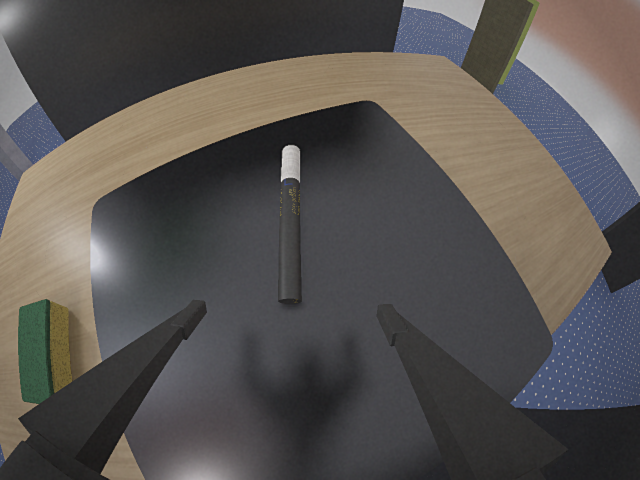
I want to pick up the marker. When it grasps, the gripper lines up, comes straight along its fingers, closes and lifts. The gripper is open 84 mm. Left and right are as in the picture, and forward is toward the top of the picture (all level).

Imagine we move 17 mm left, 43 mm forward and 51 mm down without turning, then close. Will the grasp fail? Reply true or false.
false
